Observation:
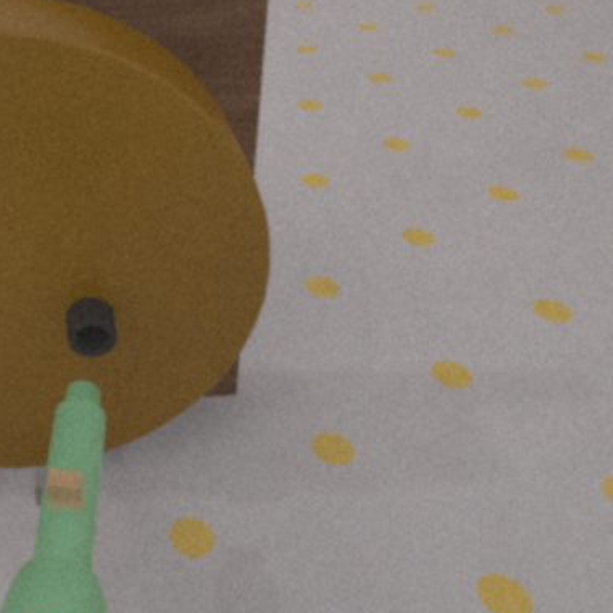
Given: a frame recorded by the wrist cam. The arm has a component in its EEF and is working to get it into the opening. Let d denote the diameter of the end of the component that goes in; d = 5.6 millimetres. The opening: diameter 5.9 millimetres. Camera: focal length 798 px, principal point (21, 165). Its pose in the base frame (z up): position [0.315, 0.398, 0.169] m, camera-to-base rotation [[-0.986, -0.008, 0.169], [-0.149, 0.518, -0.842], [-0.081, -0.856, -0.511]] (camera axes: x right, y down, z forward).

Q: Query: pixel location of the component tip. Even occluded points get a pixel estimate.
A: (83, 391)

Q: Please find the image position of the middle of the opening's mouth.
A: (92, 338)

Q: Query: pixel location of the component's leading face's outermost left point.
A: (67, 390)

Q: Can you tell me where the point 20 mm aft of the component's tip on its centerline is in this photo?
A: (70, 494)

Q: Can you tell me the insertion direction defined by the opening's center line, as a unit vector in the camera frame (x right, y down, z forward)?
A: [0.00, -0.51, 0.86]

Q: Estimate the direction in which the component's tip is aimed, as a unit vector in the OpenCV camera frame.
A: [0.16, -0.54, 0.82]

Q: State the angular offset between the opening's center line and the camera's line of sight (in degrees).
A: 43.3

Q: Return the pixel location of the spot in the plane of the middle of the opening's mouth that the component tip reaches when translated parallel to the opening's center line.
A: (80, 352)

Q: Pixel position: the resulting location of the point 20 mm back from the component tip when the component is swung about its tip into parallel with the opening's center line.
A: (92, 492)

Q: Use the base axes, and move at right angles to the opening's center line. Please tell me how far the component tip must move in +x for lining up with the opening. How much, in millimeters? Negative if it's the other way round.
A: -2.2

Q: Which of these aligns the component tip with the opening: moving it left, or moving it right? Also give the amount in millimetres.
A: 2.3 mm right

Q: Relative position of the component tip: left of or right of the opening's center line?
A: left

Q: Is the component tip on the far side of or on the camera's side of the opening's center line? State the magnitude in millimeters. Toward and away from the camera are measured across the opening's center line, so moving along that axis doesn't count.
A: 3.0 mm to the far side

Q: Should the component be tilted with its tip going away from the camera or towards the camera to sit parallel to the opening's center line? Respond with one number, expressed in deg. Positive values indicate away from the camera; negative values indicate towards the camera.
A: 1.4

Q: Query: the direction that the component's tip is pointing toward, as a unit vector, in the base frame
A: [-0.02, -1.00, 0.03]

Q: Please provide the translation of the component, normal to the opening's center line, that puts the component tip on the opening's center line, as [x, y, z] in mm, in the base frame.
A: [-2.2, -0.3, 3.1]

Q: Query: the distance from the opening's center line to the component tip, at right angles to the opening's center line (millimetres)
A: 3.8
